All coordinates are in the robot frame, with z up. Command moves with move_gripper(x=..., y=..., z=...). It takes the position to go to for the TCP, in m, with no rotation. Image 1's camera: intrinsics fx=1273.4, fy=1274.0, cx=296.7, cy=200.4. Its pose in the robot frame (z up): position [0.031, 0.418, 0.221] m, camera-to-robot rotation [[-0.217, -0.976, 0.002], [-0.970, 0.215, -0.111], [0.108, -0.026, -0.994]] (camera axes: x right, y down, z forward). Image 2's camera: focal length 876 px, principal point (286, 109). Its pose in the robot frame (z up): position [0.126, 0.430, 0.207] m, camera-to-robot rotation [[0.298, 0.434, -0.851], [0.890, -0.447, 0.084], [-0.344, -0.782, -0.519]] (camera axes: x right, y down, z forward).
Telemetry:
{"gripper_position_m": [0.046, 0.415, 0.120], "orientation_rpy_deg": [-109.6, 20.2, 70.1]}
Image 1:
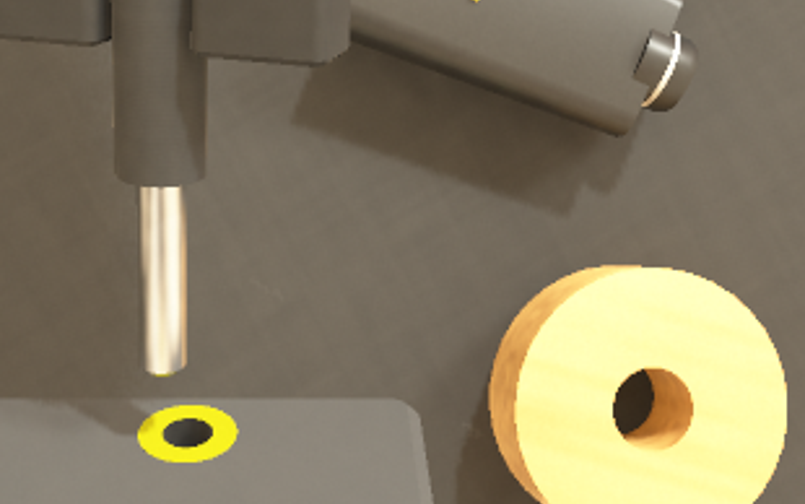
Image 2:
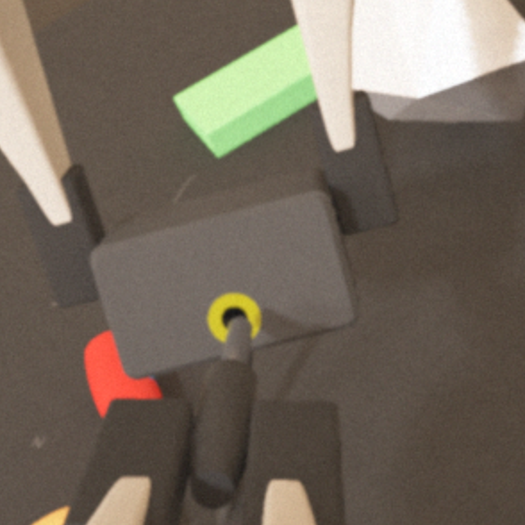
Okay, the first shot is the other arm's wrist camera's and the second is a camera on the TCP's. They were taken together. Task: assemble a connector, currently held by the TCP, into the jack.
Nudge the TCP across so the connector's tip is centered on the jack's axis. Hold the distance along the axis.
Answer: move_gripper(x=0.046, y=0.413, z=0.119)
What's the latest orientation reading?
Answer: [-109.6, 20.2, 70.1]
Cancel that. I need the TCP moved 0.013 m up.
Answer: move_gripper(x=0.046, y=0.415, z=0.133)
